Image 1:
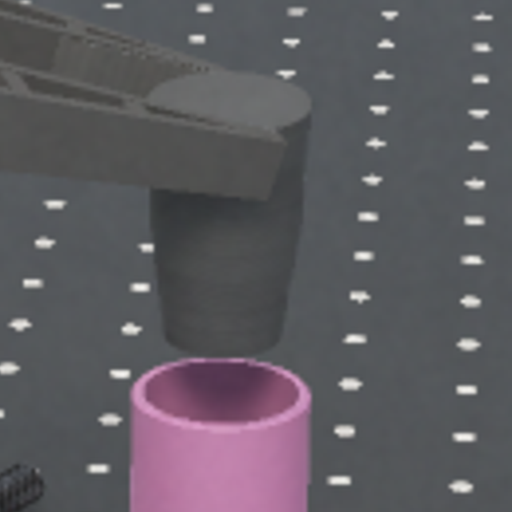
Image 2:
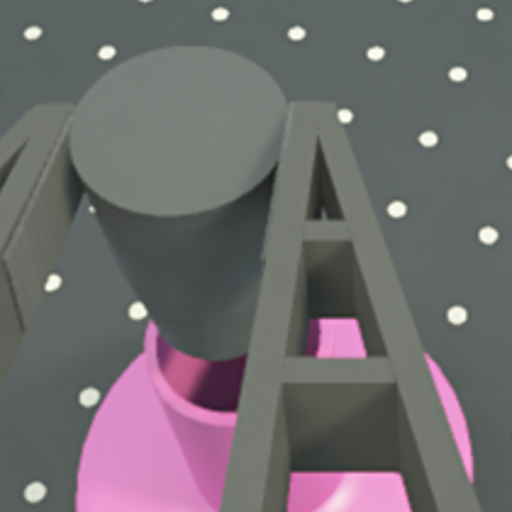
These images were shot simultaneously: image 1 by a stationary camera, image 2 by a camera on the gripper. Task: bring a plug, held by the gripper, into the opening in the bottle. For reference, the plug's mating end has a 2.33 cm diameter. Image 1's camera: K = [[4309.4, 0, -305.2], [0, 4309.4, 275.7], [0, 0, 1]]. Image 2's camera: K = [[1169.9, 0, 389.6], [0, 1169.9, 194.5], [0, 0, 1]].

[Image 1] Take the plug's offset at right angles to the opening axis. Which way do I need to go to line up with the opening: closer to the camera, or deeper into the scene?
Closer to the camera.
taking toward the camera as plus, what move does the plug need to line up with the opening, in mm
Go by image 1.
+2 mm
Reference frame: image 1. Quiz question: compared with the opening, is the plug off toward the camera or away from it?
Away from it
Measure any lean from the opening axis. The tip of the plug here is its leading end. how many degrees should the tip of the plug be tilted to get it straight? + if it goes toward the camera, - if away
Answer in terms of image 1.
+2°
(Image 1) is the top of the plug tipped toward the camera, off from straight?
yes
